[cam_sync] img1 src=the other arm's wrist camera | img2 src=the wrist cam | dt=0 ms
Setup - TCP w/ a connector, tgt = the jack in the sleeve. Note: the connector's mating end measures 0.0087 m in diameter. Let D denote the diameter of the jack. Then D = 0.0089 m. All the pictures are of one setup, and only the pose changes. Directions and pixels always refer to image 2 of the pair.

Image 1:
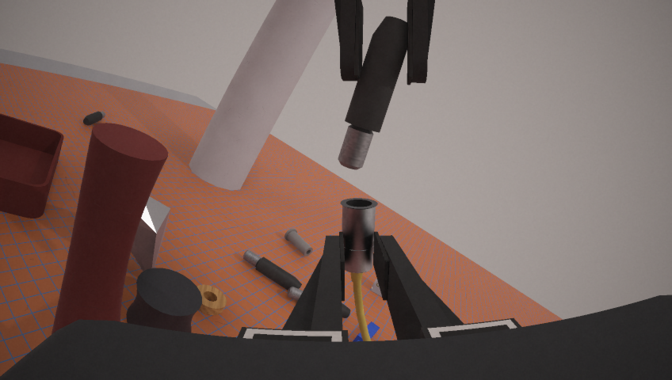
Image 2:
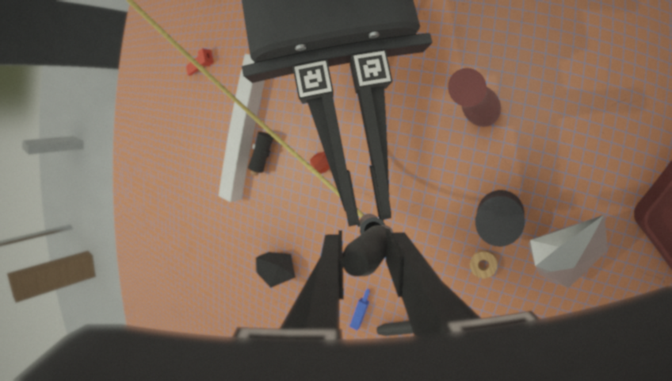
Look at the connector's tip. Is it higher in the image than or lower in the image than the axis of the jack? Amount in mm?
higher, 0.4 mm
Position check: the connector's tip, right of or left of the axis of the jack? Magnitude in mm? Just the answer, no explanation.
right, 3.6 mm
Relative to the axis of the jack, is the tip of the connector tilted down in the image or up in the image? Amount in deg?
up, 1°
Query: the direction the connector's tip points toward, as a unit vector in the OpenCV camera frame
[0.30, -0.05, 0.95]

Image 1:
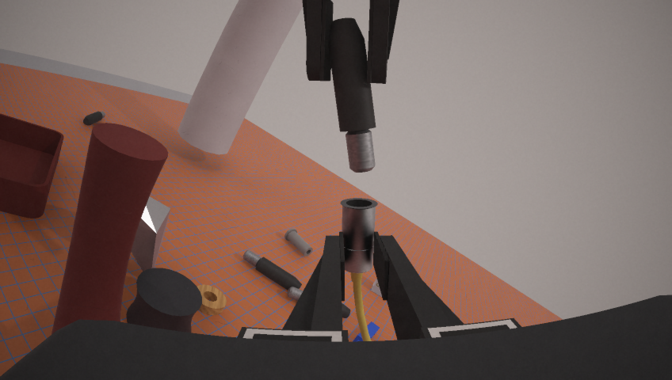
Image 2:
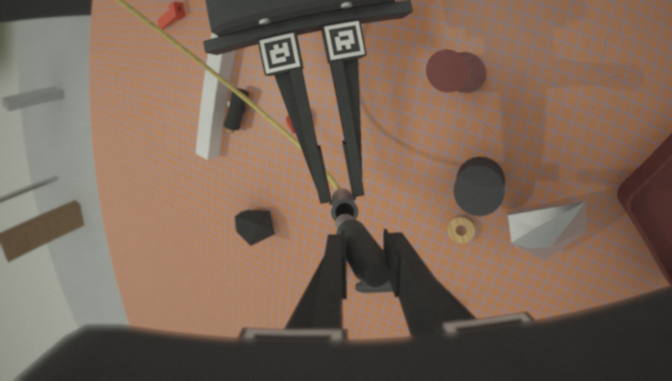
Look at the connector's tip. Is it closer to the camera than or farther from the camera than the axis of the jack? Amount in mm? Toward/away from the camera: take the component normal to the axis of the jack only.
farther, 1.2 mm
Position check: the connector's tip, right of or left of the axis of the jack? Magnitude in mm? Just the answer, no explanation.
left, 1.0 mm
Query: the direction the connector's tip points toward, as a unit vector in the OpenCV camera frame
[-0.17, -0.22, 0.96]

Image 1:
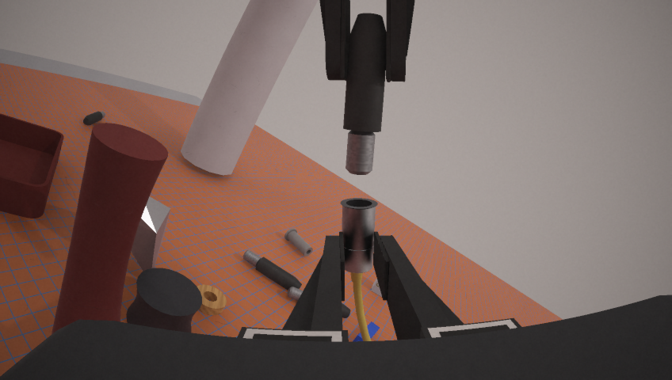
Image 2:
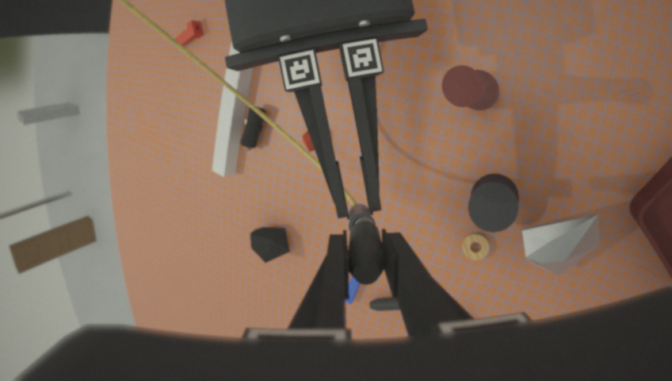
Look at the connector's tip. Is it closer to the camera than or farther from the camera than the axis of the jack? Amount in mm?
closer, 3.1 mm
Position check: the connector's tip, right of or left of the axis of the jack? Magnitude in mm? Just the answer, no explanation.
right, 0.9 mm
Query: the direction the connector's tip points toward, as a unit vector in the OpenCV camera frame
[0.07, -0.17, 0.98]
